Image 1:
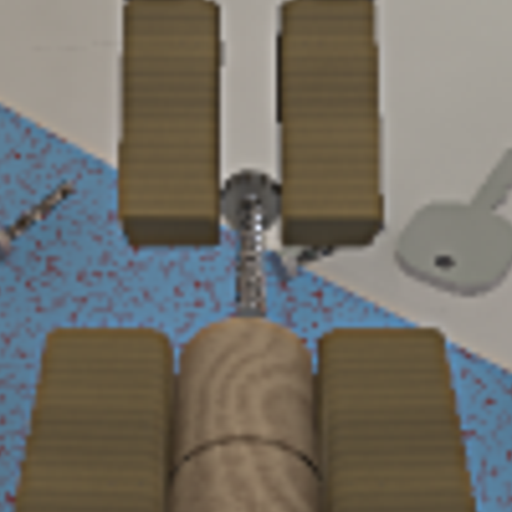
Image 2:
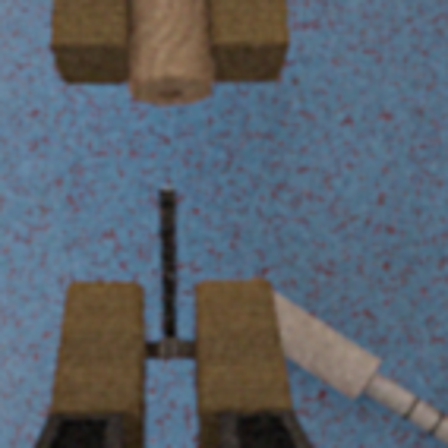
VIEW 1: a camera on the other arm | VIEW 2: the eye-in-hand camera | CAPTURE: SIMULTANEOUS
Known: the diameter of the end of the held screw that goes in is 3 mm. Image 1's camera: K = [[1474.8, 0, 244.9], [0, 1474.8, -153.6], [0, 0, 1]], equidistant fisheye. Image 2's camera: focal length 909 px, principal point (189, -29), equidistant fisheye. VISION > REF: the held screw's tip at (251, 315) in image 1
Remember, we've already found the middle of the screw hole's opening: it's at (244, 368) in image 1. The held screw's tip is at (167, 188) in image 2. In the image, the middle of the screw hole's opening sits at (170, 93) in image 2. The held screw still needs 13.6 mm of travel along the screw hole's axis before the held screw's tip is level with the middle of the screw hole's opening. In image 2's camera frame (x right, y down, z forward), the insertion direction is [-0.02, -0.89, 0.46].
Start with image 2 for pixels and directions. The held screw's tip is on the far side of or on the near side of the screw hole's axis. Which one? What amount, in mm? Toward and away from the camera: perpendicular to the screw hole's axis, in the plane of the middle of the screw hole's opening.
4 mm to the far side
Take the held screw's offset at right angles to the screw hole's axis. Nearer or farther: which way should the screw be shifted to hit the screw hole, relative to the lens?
Nearer
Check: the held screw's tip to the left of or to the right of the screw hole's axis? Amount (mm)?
1 mm left
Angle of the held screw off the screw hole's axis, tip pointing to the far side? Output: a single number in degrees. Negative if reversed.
-3
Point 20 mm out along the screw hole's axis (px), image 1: (244, 249)
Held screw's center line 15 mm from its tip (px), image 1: (250, 240)
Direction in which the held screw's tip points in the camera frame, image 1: [0.00, 0.27, -0.96]
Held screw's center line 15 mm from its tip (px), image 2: (169, 289)
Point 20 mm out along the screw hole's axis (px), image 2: (172, 225)
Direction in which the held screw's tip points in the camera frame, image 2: [-0.02, -0.91, 0.41]
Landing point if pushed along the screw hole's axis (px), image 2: (166, 102)
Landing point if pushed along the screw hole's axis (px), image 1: (251, 400)
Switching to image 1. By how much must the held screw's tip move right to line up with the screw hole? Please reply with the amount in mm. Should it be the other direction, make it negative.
-1
